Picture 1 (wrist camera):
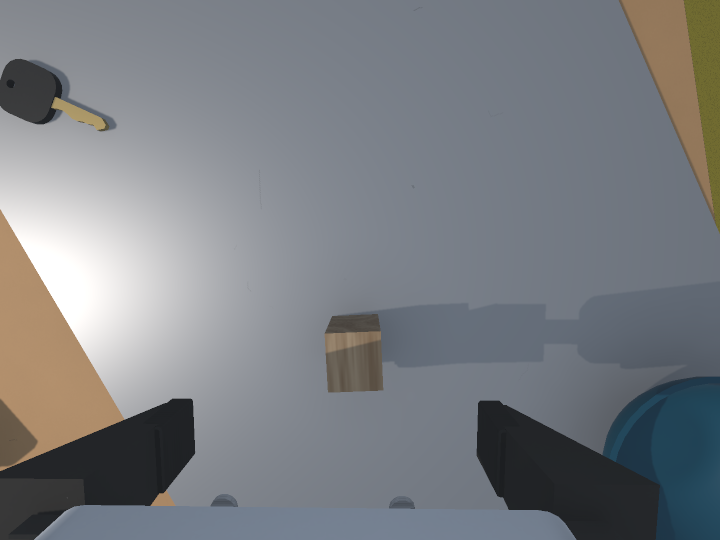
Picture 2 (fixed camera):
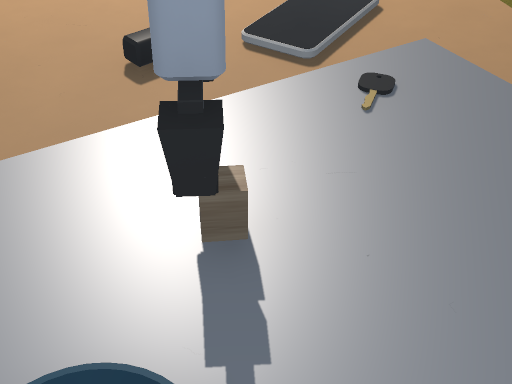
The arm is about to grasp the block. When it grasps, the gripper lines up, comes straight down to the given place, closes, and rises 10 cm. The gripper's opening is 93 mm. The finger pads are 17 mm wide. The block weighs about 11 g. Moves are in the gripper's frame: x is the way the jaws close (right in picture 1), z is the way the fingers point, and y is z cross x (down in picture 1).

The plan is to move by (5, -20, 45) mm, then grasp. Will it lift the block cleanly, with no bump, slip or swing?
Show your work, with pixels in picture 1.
Open fingertips: (251, 332) and (458, 333)
Their height above the table: 16 mm
Way in: clear.
The fingers overlap it by 17 mm from their tips.
Width at the pads: 22 mm
Once gripped, the pads press on it head-on.
Weight: about 11 g
Center of mass: (355, 349), 8 mm horizontally from the middle of where it's gripped
The pads can hold that.
Answer: Yes.

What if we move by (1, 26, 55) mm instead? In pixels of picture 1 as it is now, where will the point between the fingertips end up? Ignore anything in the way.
(346, 418)

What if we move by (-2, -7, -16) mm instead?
(324, 434)

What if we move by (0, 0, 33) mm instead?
(341, 386)

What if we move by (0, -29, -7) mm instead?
(332, 347)

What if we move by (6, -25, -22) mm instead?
(351, 379)

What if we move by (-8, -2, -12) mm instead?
(303, 441)

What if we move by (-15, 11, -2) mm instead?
(289, 463)
